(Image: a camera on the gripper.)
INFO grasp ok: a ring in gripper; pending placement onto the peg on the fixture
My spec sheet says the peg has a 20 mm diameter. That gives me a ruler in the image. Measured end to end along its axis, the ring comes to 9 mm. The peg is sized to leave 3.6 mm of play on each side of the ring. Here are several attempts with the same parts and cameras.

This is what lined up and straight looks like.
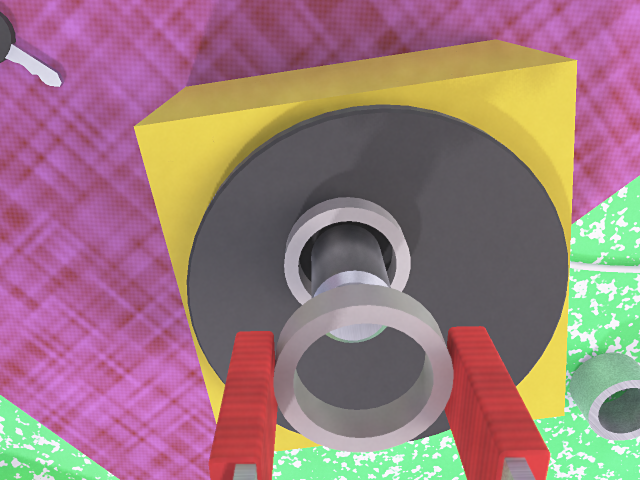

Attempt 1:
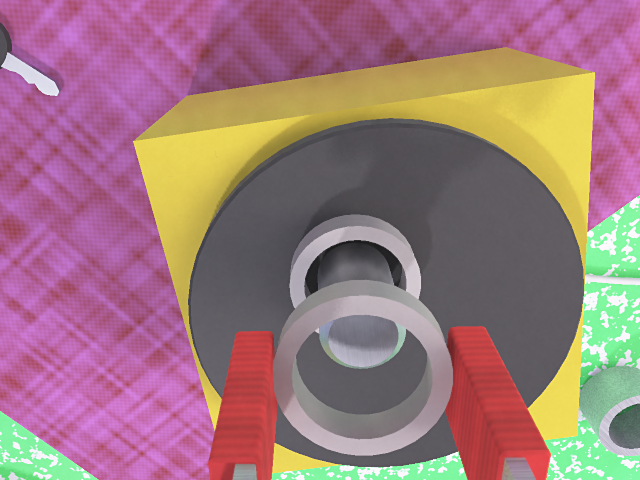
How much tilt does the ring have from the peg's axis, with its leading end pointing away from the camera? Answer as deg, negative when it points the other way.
7.3
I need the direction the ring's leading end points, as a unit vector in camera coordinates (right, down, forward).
[0.05, -0.29, 0.96]

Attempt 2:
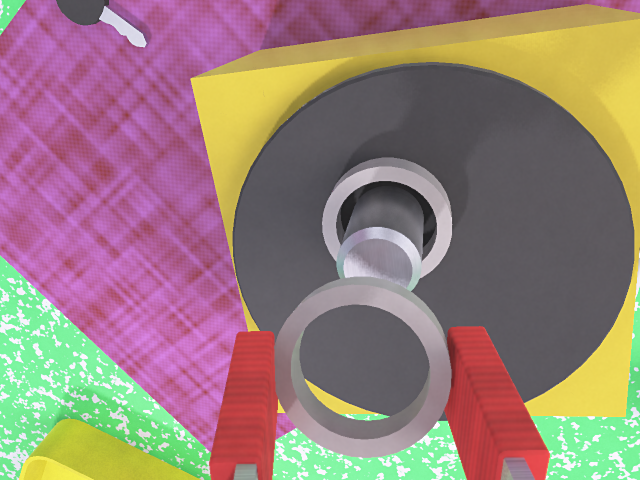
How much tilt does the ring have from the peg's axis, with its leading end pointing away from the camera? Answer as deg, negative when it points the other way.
16.8
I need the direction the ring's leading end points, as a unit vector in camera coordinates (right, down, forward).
[0.17, -0.13, 0.98]

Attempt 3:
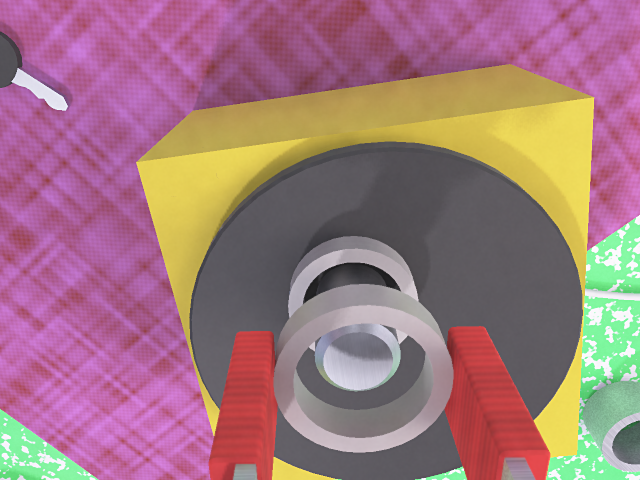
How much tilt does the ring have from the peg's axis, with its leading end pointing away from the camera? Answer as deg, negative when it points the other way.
0.0
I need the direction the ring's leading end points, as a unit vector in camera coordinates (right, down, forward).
[-0.02, -0.40, 0.92]

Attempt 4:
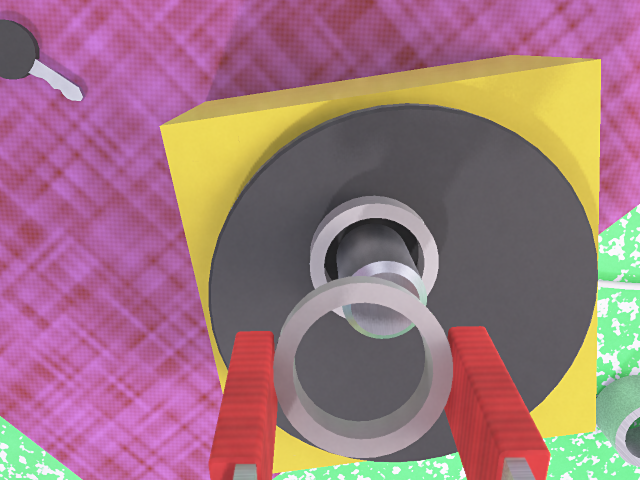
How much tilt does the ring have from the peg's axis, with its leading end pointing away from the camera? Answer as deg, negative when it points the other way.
13.2
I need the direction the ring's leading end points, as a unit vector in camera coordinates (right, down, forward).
[0.00, -0.10, 1.00]

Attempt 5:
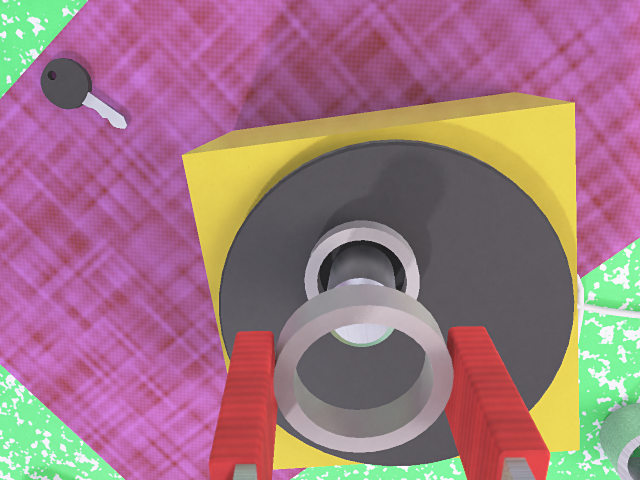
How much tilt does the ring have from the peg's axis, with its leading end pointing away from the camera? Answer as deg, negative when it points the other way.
-6.6
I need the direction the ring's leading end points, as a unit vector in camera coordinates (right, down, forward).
[-0.02, -0.40, 0.92]

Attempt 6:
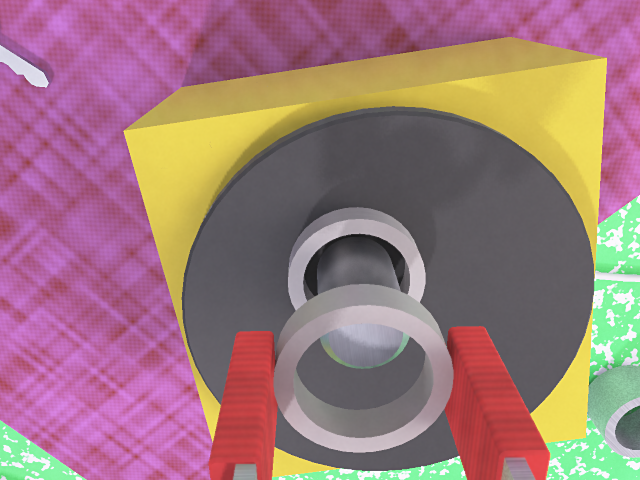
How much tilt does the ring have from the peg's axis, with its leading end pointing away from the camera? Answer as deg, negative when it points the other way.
0.0
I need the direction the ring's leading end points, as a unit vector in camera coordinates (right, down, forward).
[-0.02, -0.40, 0.92]

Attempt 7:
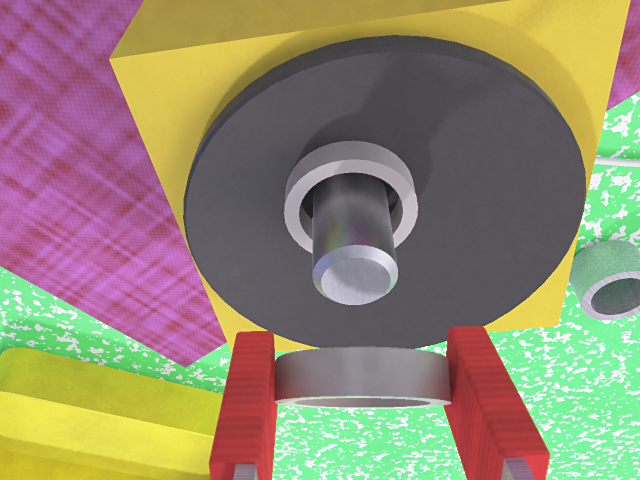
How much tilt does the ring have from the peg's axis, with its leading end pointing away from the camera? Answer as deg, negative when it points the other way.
-27.2
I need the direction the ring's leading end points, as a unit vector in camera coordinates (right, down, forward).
[0.01, -0.94, 0.34]
